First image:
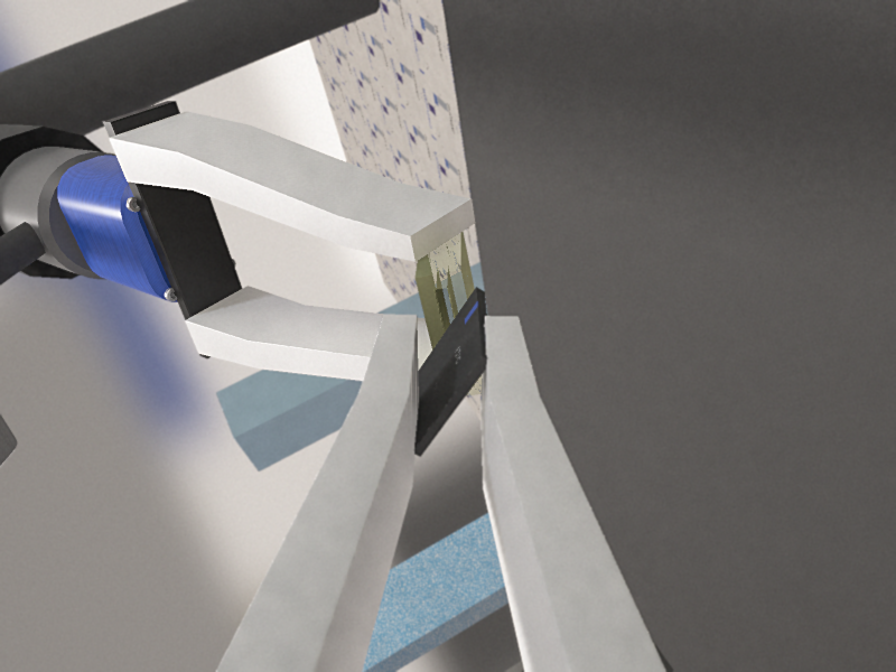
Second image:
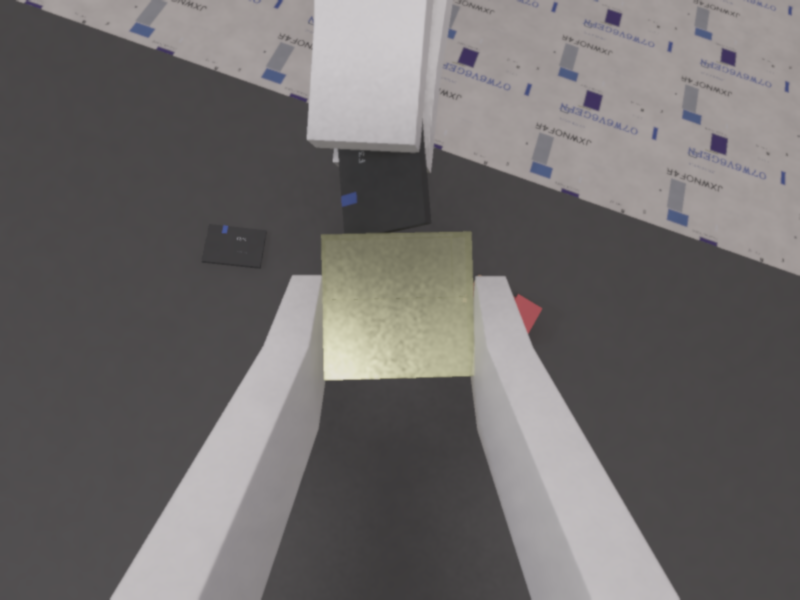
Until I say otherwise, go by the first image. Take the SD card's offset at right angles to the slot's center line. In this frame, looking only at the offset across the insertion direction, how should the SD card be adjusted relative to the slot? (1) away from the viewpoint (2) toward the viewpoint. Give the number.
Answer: 1

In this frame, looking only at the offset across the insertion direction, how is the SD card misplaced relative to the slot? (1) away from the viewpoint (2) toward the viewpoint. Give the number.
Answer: 2

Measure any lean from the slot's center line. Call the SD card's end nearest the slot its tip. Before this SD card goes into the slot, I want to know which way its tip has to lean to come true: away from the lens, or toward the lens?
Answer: Toward the lens

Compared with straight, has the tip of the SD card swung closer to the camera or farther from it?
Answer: farther

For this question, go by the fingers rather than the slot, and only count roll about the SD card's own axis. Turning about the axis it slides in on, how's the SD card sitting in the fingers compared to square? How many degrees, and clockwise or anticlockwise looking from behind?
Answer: 31 degrees clockwise

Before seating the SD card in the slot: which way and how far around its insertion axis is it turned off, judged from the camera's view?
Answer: clockwise 43°

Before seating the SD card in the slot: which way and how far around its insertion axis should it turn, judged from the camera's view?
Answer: counterclockwise 43°

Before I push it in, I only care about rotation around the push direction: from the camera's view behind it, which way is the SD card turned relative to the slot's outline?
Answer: Clockwise
